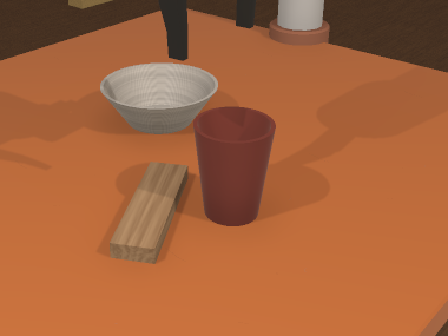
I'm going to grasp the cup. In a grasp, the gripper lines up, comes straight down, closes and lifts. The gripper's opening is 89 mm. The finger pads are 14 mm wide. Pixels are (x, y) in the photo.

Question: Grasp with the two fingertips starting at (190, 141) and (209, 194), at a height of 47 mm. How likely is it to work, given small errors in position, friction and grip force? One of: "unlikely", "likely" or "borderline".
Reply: borderline
